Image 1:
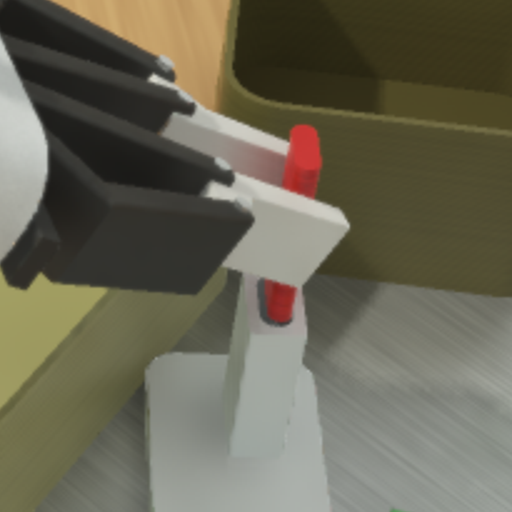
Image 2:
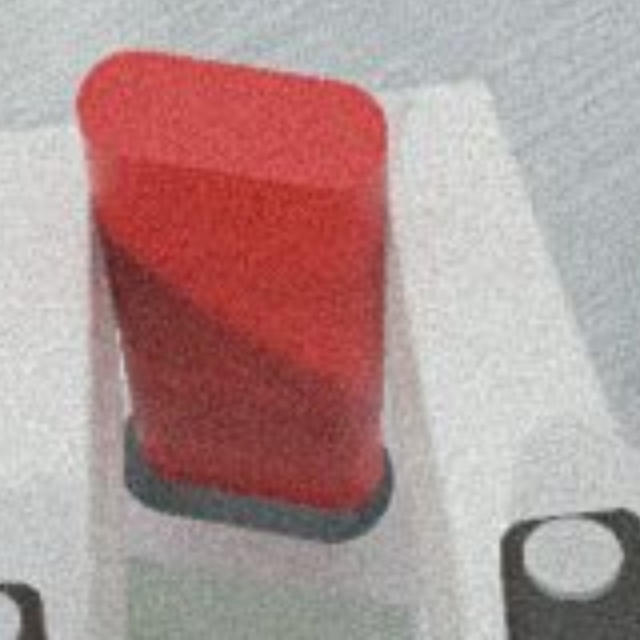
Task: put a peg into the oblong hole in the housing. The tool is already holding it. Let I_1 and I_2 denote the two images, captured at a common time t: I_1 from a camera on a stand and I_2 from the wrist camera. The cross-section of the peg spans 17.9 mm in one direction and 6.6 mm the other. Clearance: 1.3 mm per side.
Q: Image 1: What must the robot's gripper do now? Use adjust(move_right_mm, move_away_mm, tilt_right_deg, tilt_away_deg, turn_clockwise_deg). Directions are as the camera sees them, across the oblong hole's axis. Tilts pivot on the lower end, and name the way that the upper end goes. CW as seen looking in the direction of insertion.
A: adjust(-0.7, 0.1, 0, 0, 0)
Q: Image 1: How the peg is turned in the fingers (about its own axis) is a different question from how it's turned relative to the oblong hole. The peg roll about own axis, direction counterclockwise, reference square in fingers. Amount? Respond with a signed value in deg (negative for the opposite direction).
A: -16.4
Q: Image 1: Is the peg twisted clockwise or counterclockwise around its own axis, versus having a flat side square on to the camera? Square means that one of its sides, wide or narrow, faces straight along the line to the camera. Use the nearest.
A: counterclockwise
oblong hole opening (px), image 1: (274, 300)
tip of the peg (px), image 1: (278, 298)
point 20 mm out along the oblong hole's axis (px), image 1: (285, 245)
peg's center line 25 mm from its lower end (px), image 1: (291, 228)
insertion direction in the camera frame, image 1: [-0.02, 0.72, 0.70]
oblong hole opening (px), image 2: (254, 464)
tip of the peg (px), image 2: (259, 450)
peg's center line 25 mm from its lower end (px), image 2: (248, 311)
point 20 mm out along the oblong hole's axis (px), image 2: (244, 356)
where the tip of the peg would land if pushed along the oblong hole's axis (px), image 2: (260, 455)
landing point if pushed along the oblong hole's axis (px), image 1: (277, 301)
